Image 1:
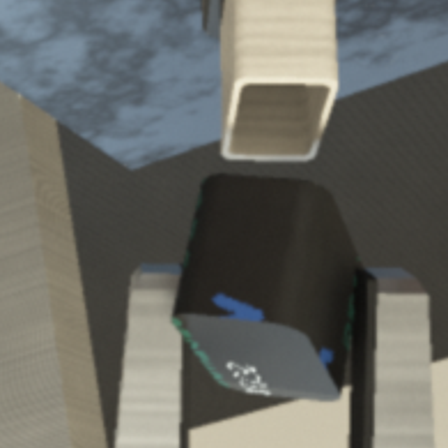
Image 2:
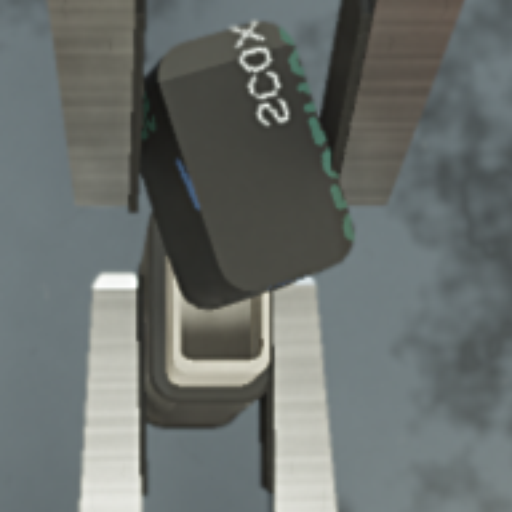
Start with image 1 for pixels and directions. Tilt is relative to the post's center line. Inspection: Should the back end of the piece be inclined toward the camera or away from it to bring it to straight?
The back end should be inclined 2° away from the camera.

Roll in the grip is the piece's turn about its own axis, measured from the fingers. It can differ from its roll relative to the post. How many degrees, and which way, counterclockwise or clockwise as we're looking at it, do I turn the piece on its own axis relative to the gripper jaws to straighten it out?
19 degrees clockwise

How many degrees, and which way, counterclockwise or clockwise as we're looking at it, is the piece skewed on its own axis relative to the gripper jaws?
19 degrees counterclockwise

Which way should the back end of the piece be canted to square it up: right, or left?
It should be canted right.

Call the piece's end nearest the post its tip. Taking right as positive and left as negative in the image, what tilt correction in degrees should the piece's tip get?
-12°

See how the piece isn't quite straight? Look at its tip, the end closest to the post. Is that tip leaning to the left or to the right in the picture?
Right

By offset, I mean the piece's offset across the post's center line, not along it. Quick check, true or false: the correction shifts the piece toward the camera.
True

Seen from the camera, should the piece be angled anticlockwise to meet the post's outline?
No

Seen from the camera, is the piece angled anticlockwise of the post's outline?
Yes

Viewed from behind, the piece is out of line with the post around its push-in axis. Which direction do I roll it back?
Clockwise
